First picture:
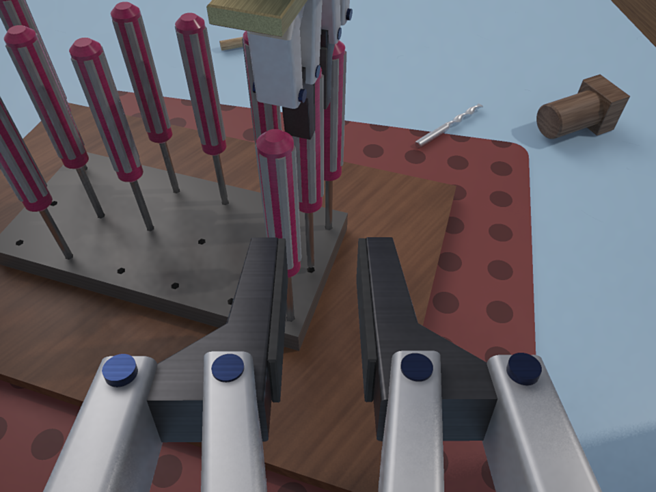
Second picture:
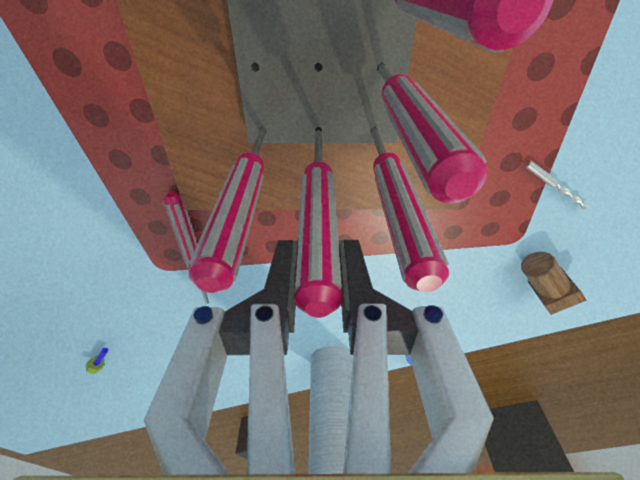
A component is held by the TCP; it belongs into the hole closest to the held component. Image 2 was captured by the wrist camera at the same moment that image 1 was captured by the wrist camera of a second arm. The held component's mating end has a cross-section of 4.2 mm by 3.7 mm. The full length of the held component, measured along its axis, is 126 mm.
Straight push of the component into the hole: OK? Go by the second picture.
Yes. It's lined up and straight, so slide it straight in.
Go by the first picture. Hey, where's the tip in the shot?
(310, 265)
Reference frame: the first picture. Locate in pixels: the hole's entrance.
(310, 269)
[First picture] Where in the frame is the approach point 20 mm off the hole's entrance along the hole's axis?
(310, 247)
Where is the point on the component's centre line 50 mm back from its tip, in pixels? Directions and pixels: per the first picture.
(308, 202)
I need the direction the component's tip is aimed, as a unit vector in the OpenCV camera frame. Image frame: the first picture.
[0.00, 0.64, 0.77]
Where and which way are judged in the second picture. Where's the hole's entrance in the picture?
(318, 130)
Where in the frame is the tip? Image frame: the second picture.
(318, 133)
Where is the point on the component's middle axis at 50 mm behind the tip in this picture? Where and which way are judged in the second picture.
(318, 175)
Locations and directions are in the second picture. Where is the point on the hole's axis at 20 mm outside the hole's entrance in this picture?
(318, 144)
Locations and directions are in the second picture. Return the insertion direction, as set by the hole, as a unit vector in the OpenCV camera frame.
[-0.01, -0.64, 0.77]
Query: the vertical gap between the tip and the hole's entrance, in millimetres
4.3 mm
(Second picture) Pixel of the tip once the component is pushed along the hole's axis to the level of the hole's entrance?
(318, 130)
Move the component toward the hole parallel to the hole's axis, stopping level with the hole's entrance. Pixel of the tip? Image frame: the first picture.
(310, 269)
